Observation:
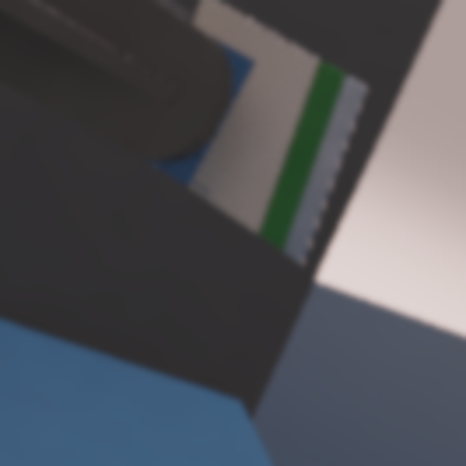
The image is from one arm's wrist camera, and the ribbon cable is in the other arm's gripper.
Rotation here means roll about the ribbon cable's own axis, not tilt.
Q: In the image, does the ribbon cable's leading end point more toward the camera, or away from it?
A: toward
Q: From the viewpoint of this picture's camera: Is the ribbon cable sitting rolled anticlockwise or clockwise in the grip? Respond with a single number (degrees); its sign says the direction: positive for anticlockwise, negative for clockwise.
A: 16.0
